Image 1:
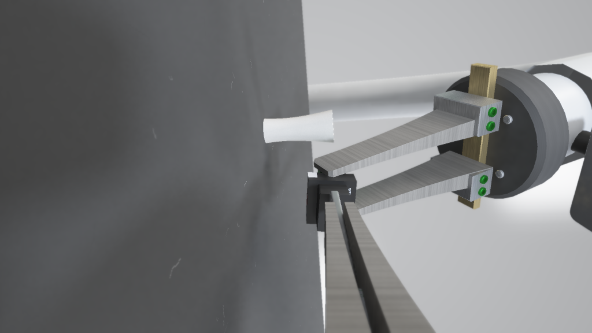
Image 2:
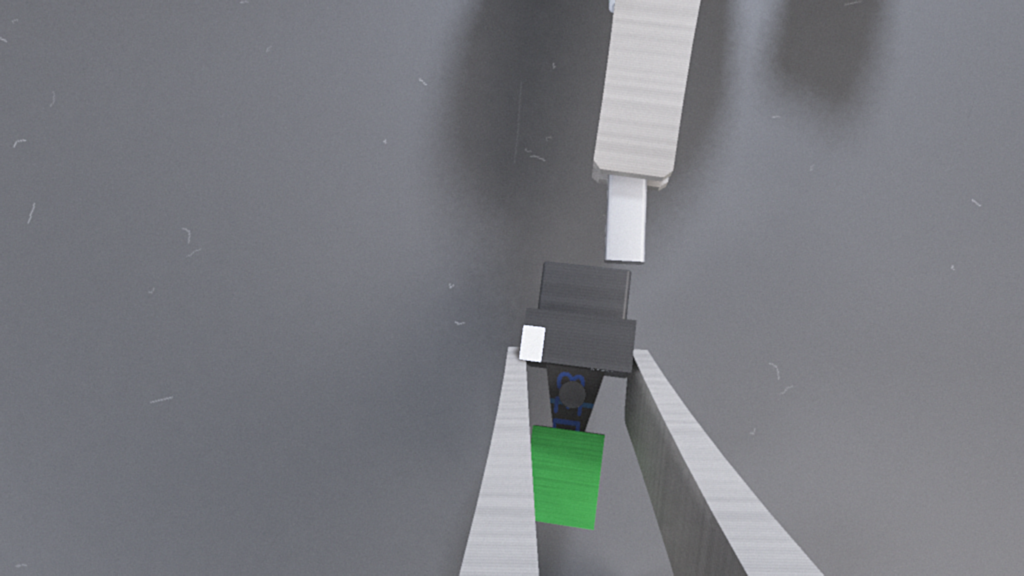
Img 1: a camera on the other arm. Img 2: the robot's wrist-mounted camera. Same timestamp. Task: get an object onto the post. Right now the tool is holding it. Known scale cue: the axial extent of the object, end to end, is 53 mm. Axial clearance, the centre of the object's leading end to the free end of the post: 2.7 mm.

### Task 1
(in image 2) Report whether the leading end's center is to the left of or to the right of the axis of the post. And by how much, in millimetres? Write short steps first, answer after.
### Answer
Leading end at x=587, y=272, post at x=624, y=262
Gap along the axis ≈ 2.7 mm
Pushed straight on, it lands at x=587, y=260
Its miss has a component of 36.3 px to the left
Scale that way ≈ 4.54 px/mm
Offset = 36.3 / 4.54 = 8.0 mm
Answer: left, 8.0 mm

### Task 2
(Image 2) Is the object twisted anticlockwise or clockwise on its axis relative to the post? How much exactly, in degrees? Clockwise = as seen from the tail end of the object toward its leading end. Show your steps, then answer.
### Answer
Across its leading end, its midline runs from x=545, y=267 to x=630, y=276
Matched to the post, that would run from x=545, y=267 to x=629, y=276
So it's rolled about 2° anticlockwise
Answer: anticlockwise, 2 deg

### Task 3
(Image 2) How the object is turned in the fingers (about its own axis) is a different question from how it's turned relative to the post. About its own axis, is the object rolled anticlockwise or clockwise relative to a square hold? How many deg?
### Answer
anticlockwise, 7 deg

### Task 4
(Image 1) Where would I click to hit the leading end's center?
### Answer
x=333, y=213

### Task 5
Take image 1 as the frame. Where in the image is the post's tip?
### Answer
x=333, y=199

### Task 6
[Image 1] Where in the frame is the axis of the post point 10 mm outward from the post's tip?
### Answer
x=331, y=189

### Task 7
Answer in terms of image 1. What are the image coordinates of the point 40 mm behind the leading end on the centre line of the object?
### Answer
x=326, y=181

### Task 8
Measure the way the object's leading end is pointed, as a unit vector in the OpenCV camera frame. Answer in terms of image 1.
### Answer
[0.01, 0.31, -0.95]

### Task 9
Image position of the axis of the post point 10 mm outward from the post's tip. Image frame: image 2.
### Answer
x=622, y=306

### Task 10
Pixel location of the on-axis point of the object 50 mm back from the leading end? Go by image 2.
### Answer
x=560, y=504

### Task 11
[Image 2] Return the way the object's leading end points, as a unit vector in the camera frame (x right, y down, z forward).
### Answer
[0.13, -0.98, 0.17]

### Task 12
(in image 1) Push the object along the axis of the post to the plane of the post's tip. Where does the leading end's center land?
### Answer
x=334, y=216
